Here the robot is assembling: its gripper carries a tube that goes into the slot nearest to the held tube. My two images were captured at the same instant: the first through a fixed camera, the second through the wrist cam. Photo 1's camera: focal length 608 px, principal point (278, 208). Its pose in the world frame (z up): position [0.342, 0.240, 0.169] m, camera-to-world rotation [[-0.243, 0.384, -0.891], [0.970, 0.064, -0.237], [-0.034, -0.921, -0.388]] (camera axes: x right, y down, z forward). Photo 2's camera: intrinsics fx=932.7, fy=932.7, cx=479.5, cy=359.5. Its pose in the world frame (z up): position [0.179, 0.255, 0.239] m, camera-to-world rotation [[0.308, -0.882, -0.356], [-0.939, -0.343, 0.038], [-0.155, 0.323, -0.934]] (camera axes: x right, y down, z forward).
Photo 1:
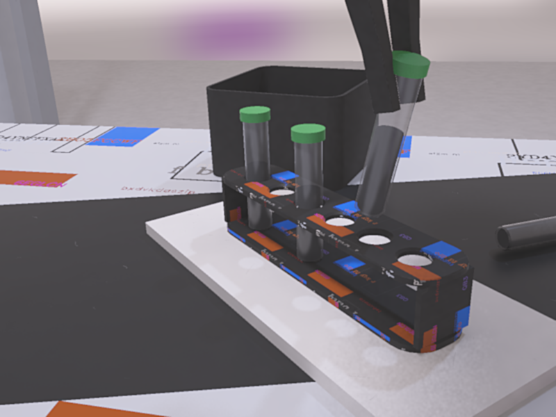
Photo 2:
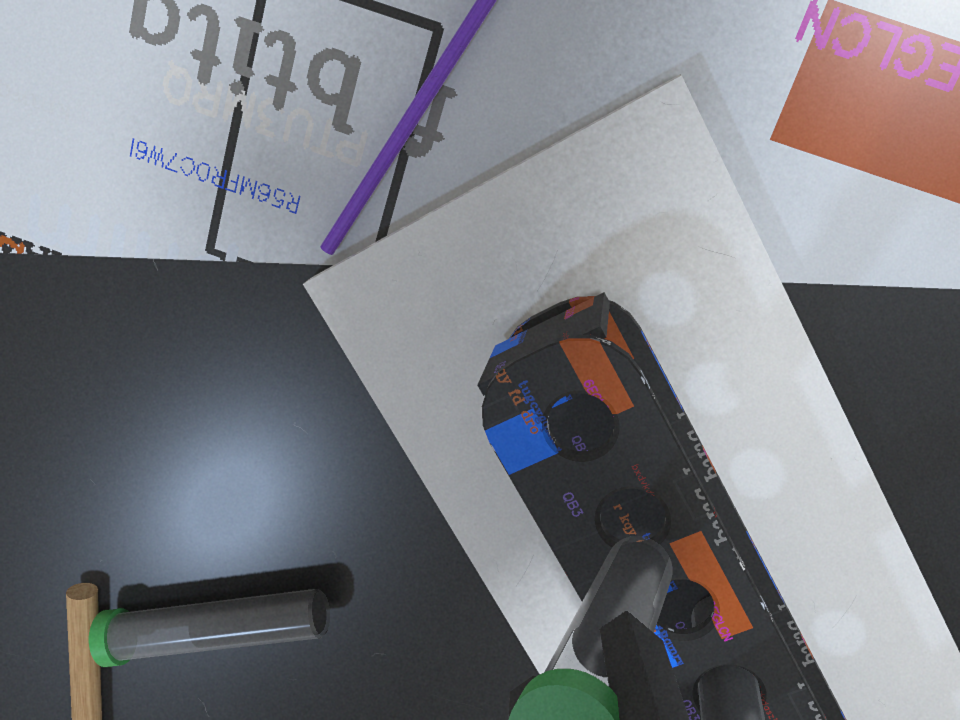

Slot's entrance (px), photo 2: (632, 520)
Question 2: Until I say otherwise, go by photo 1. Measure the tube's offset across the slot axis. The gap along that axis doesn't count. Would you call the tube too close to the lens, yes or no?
No
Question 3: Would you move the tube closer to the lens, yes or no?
Yes
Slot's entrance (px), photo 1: (374, 235)
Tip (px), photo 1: (369, 209)
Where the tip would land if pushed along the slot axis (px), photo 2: (639, 540)
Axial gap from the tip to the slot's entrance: 11 mm
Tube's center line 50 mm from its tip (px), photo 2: (595, 667)
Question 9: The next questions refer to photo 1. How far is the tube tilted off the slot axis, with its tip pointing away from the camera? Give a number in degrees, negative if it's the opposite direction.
8
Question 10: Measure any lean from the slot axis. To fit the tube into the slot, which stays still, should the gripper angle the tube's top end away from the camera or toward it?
Angle the top end 8 degrees away from the camera.
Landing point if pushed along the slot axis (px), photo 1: (368, 231)
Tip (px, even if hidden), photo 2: (639, 566)
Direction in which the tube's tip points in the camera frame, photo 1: [-0.14, 0.84, 0.53]
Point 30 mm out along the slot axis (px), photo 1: (376, 176)
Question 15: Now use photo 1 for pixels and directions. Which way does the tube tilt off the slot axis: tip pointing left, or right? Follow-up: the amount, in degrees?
Left, 11 deg
